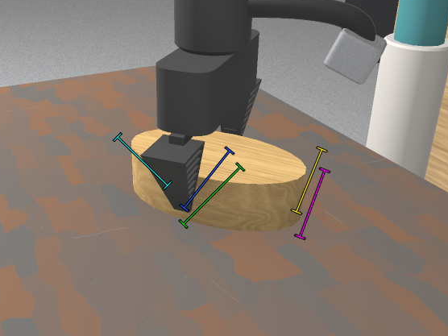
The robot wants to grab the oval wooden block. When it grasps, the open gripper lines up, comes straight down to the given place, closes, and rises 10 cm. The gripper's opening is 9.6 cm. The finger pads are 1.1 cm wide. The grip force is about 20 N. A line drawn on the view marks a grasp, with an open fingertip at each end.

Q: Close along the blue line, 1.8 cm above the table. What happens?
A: It's held firmly, and lifts cleanly.
